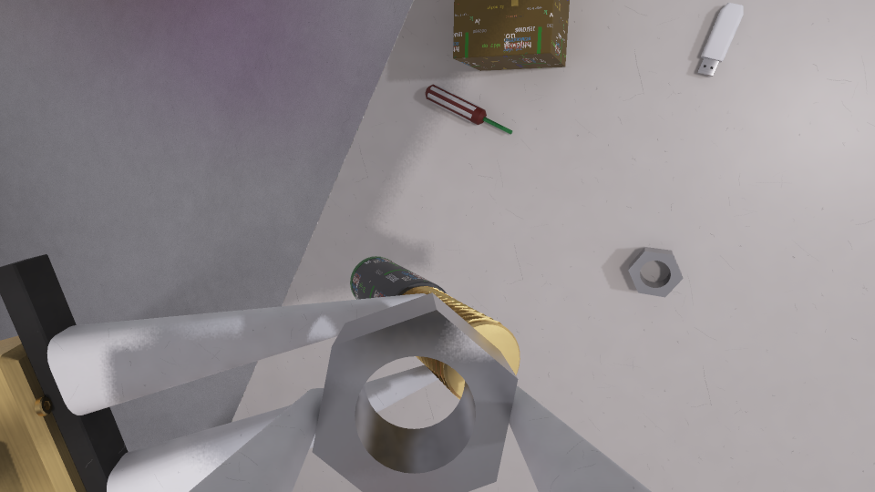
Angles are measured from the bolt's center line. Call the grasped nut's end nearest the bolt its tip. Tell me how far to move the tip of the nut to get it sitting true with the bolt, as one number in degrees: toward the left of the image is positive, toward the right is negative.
17°
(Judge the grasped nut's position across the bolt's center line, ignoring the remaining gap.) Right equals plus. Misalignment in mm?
-22 mm
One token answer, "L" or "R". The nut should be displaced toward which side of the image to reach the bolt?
R
